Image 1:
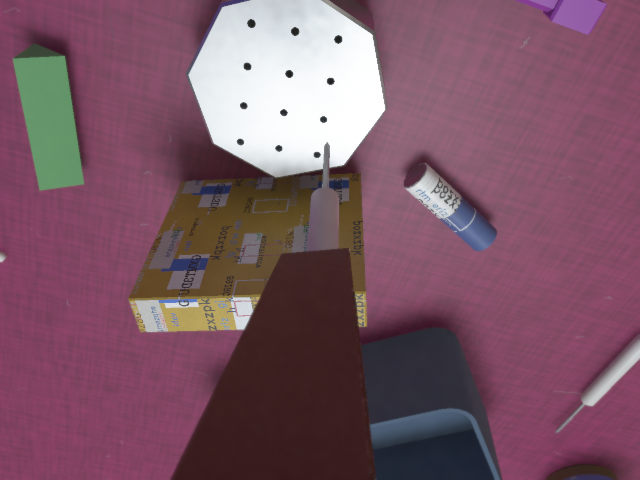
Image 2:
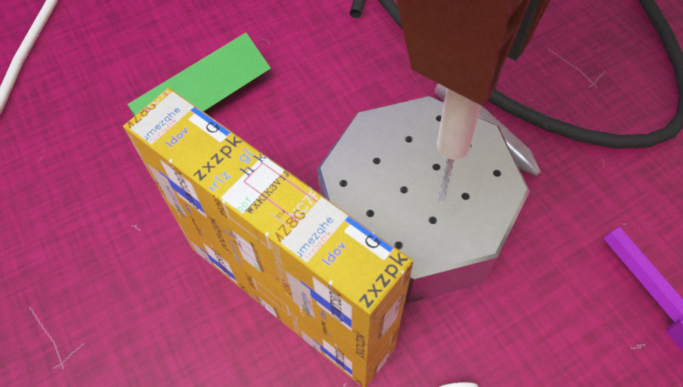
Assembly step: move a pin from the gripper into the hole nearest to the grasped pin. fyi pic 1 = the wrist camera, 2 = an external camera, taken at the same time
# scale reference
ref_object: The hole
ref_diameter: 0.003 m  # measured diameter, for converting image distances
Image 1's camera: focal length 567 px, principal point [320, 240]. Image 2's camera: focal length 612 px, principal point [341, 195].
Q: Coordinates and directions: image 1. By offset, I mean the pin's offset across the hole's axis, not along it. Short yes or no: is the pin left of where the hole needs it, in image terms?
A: No

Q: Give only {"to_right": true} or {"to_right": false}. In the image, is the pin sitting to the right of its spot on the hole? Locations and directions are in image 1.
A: {"to_right": true}

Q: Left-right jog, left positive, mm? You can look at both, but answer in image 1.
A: 1.9 mm

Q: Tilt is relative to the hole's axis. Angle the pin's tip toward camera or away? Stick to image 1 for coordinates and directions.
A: away

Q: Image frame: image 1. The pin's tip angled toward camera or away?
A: toward

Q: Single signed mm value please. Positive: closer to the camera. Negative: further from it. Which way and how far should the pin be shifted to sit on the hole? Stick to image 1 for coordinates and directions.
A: 1.1
